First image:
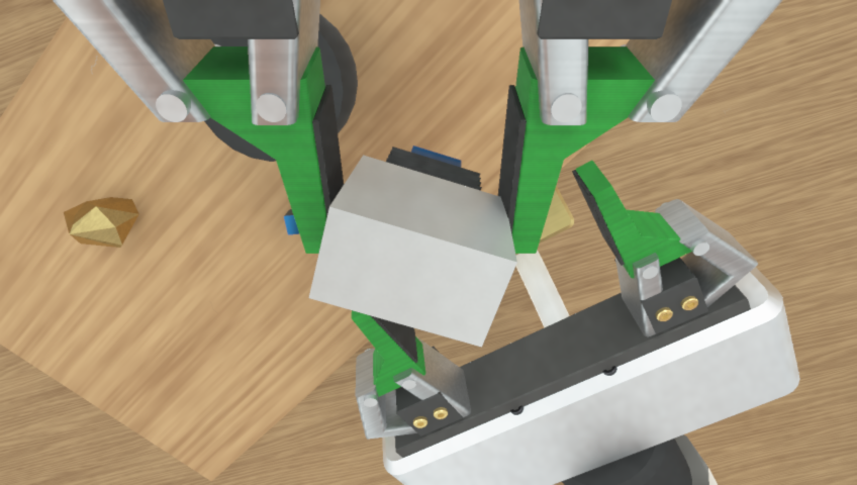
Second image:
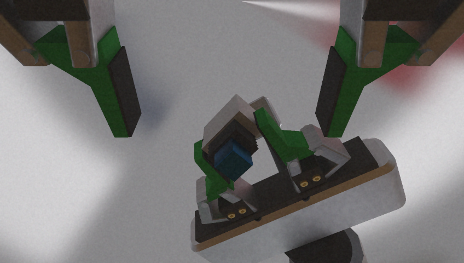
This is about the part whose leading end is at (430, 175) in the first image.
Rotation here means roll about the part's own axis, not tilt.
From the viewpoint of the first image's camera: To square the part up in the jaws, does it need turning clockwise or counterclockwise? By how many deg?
16° counterclockwise

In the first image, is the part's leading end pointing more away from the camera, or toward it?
Away
